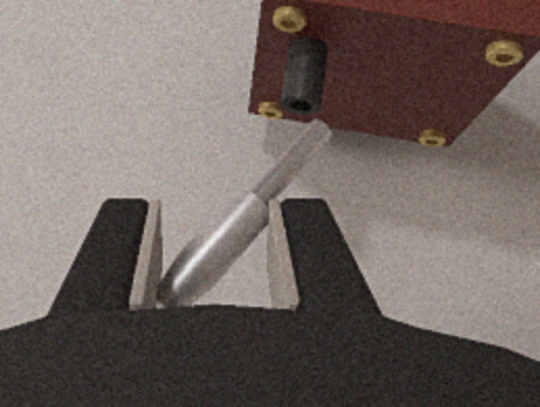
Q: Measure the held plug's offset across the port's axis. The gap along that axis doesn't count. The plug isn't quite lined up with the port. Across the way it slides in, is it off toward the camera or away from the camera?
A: toward
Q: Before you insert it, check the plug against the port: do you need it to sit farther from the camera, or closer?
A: Farther
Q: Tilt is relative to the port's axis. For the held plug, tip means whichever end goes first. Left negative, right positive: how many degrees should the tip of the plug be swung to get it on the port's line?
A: -31°
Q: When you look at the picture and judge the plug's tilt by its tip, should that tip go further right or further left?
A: The tip should go further left.
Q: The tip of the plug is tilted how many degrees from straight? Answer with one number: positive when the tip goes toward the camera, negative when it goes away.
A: -6°
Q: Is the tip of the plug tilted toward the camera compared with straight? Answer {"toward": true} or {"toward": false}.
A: {"toward": false}
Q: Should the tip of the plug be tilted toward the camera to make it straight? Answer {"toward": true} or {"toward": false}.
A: {"toward": true}
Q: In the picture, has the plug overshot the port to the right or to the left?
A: It has overshot to the right.
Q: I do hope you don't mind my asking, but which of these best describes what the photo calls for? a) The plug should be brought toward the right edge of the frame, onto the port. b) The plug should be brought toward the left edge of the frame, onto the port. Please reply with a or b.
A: b
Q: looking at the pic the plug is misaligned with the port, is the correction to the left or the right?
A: to the left
